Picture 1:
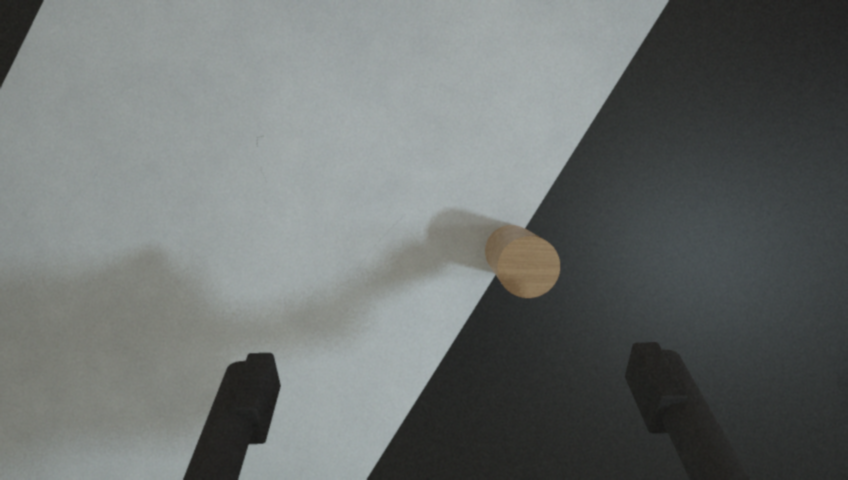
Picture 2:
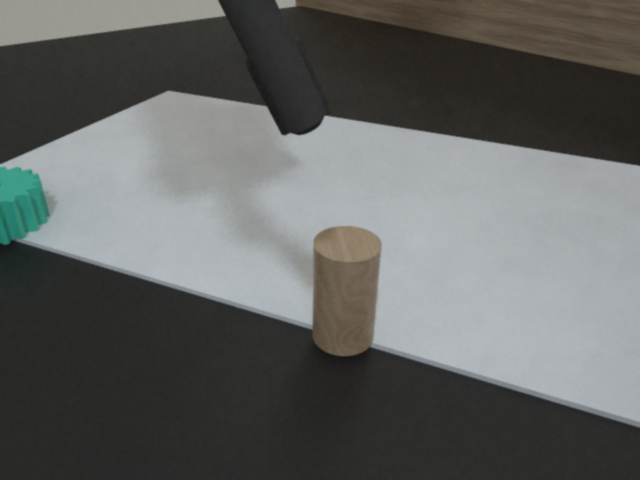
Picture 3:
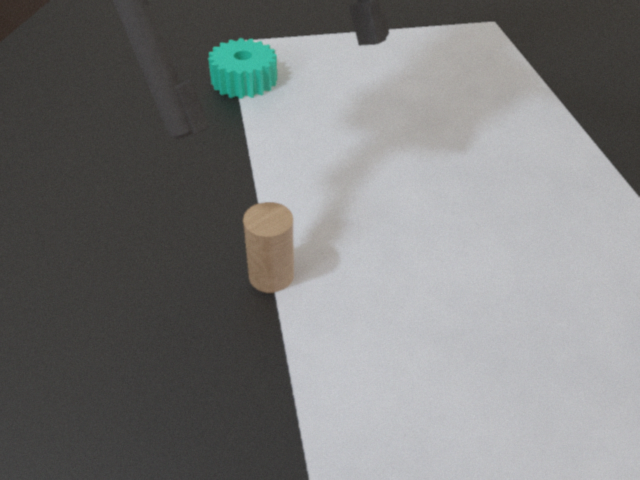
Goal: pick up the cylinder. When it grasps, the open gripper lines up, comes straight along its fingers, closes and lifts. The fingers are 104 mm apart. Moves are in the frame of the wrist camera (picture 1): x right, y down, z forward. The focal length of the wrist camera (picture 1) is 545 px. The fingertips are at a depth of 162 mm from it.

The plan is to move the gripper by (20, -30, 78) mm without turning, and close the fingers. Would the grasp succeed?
Yes.
